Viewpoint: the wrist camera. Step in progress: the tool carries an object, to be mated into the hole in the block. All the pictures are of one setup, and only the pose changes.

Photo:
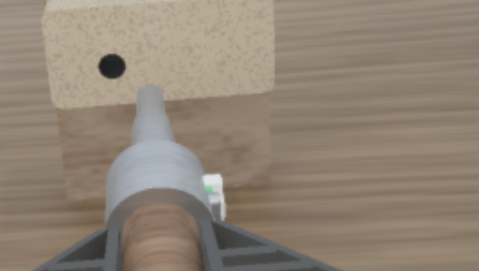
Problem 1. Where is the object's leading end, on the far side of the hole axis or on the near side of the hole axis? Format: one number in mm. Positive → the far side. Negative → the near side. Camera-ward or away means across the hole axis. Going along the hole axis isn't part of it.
0

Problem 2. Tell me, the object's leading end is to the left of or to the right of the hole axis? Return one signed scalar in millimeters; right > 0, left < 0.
9

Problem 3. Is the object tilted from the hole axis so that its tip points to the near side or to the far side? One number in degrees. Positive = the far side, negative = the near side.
0
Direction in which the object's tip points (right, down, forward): [-0.04, -0.34, 0.94]
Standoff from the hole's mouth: 18 mm

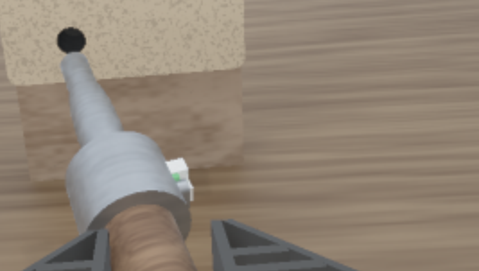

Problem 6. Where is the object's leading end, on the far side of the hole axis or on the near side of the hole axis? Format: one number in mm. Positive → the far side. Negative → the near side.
0

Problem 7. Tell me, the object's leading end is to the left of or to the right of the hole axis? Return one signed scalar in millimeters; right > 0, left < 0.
1

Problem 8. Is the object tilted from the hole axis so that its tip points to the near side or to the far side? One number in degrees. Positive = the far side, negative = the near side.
-5
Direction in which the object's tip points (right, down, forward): [-0.29, -0.48, 0.83]
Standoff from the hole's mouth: 13 mm

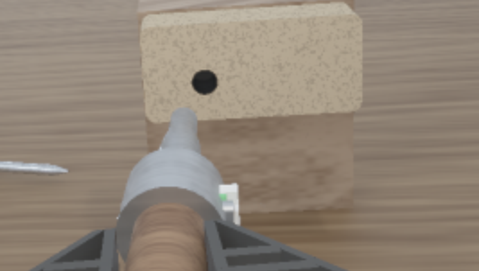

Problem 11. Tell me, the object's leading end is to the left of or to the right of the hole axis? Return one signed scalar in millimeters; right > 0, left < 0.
-6

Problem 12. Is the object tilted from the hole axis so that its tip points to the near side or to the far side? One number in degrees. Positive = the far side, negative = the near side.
2
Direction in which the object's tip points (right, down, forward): [0.08, -0.24, 0.97]
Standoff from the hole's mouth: 24 mm
